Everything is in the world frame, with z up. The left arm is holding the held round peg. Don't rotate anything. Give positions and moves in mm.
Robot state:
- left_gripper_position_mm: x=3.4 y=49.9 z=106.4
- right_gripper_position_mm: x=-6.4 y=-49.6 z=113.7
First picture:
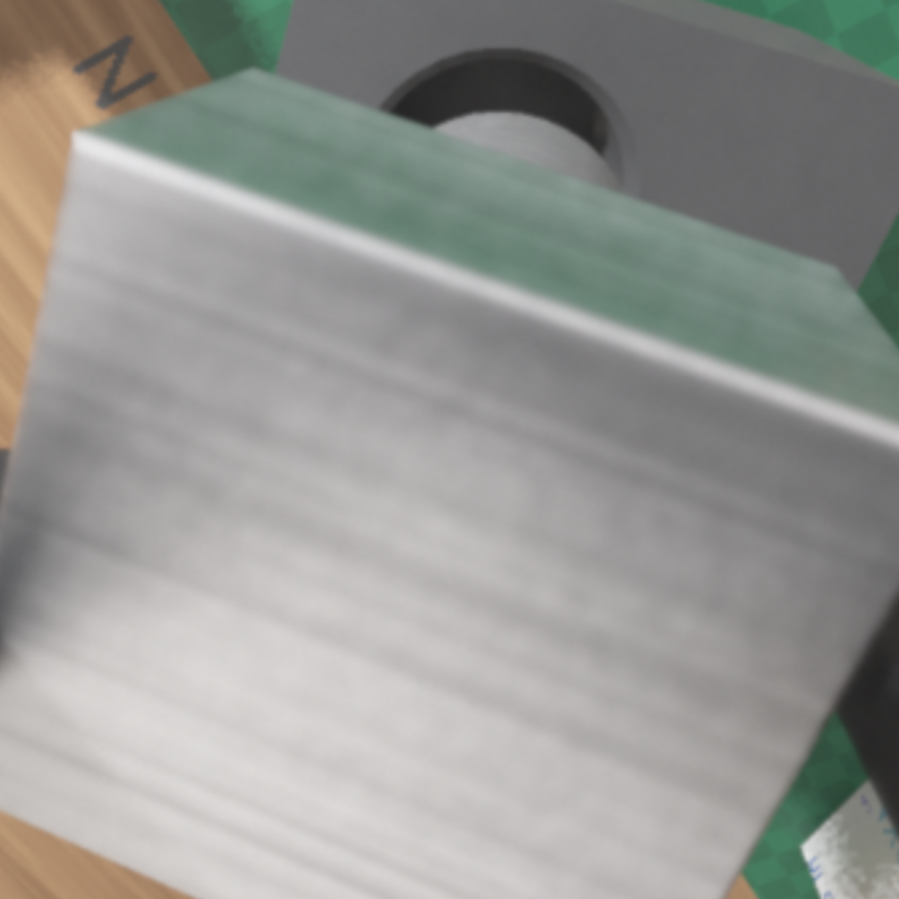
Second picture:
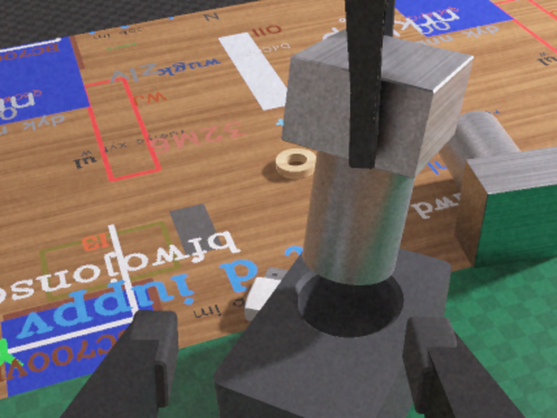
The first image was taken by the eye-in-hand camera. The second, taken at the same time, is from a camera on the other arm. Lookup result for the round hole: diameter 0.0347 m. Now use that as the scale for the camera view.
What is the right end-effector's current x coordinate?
-6.4

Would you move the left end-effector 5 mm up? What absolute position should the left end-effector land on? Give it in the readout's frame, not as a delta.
x=3.4 y=49.9 z=111.4
